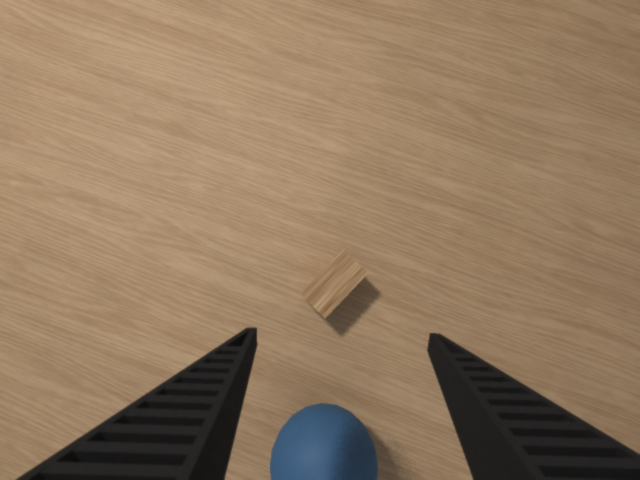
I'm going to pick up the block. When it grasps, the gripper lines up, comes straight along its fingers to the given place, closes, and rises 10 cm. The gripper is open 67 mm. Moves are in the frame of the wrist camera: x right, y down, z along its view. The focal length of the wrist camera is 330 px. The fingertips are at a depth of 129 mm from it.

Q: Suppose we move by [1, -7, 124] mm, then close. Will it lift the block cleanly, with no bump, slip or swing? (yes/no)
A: yes

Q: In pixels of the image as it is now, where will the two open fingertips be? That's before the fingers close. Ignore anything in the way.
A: [289, 279] and [377, 282]

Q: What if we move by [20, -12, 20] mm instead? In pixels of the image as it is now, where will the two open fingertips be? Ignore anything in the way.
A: [308, 296] and [457, 300]

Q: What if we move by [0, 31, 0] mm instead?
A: [257, 414] and [428, 420]

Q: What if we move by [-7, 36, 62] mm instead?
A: [264, 368] and [380, 371]

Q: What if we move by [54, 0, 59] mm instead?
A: [371, 306] and [488, 309]

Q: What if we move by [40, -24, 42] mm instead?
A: [348, 267] and [478, 271]

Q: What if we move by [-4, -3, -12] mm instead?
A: [240, 339] and [429, 345]

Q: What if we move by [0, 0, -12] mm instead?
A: [250, 346] and [439, 352]

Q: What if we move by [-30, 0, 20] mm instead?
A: [197, 323] and [346, 328]
